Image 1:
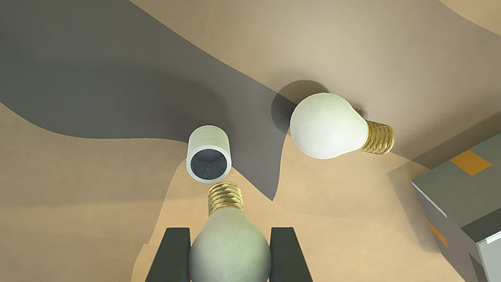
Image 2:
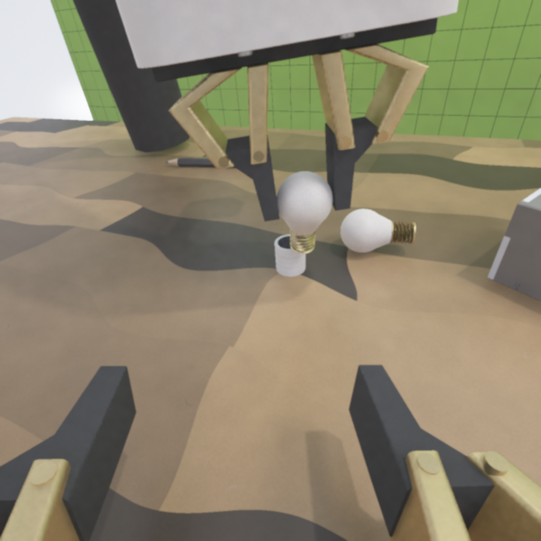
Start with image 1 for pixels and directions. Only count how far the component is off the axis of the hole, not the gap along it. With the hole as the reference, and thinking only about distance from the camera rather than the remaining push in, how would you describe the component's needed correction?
Closer to the camera
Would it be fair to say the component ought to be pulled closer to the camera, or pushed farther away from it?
pulled
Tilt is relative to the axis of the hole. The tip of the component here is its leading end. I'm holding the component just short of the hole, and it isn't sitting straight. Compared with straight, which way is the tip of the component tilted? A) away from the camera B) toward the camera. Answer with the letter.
B
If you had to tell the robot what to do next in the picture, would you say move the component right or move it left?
I'd say move it left.
